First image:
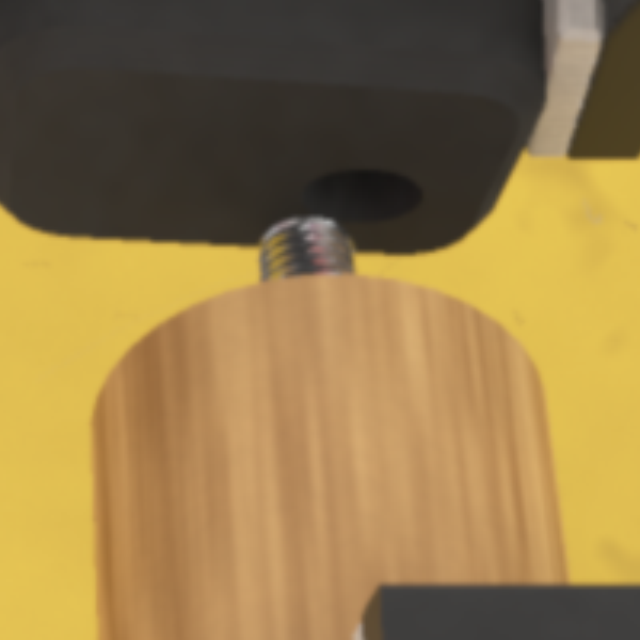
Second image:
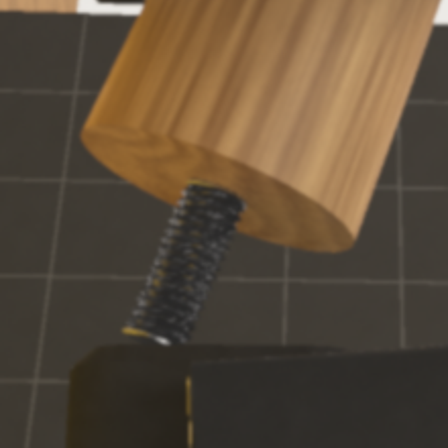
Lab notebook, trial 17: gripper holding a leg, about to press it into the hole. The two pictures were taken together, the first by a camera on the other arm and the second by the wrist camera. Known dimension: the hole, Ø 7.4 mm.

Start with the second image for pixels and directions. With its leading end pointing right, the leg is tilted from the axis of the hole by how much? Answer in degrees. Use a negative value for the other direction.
-20
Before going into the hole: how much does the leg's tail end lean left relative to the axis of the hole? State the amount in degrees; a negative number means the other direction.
-20
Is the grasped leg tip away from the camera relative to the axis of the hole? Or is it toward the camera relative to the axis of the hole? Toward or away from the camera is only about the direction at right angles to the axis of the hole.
Away
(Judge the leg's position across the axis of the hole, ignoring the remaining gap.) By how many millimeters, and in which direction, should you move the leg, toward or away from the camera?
3 mm toward the camera
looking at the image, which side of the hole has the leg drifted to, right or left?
left
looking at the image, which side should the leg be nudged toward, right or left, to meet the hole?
right
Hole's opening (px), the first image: (362,196)
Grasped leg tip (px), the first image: (305,248)
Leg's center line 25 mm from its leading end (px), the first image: (332,573)
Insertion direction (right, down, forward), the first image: [-0.03, -0.94, 0.34]
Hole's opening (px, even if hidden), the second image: (194,359)
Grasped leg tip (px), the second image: (153,344)
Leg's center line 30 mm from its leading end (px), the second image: (279,45)
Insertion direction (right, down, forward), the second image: [0.00, 0.96, -0.29]
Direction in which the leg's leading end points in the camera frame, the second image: [-0.34, 0.89, -0.29]
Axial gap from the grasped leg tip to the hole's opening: 2 mm
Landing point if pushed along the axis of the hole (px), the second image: (152,364)
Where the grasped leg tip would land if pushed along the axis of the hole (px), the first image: (305,221)
